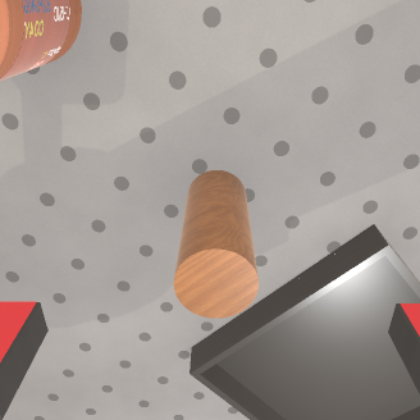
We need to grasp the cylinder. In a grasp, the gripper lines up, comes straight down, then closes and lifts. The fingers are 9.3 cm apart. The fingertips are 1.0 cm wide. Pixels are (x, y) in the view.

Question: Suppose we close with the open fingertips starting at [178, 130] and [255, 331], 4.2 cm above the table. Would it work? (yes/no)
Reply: yes
